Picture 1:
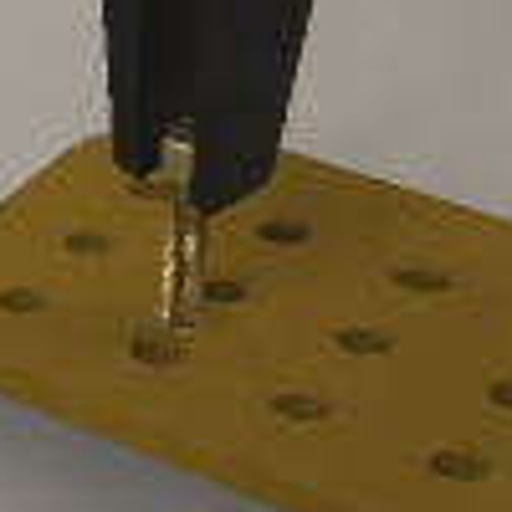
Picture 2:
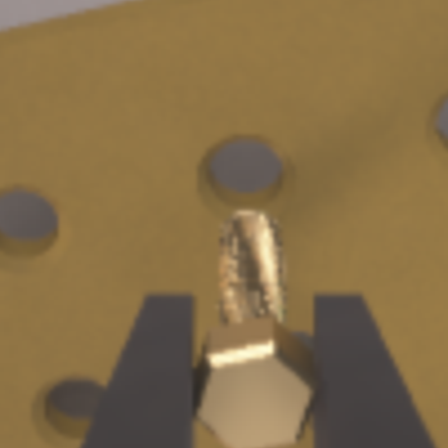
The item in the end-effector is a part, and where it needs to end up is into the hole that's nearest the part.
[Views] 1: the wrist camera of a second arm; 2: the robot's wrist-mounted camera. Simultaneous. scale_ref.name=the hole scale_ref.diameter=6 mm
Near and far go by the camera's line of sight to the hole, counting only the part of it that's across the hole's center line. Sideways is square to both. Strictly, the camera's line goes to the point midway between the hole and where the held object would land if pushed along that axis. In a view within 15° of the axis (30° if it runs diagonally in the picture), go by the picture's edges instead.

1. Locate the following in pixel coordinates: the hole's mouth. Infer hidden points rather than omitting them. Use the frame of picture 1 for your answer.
[155, 346]
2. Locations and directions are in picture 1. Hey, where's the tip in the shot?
[177, 323]
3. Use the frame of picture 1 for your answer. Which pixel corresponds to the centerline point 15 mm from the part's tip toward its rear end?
[189, 221]
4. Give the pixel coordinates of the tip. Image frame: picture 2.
[250, 237]
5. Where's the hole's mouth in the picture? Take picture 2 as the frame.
[246, 180]
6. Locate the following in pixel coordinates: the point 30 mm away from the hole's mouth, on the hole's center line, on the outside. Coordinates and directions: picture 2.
[249, 362]
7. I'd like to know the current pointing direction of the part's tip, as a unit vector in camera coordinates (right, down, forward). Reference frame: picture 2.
[0.00, -0.35, 0.94]
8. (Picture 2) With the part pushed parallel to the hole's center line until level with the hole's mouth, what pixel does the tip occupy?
[250, 228]
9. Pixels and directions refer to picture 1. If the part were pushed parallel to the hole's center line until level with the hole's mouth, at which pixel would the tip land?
[176, 333]
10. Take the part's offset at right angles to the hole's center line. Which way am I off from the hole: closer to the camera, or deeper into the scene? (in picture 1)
Deeper into the scene.
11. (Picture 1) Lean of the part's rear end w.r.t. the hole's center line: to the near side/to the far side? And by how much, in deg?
Near side, 0.9 degrees
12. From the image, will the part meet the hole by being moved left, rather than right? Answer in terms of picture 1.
Yes
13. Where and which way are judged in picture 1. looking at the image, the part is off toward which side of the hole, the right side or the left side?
the right side
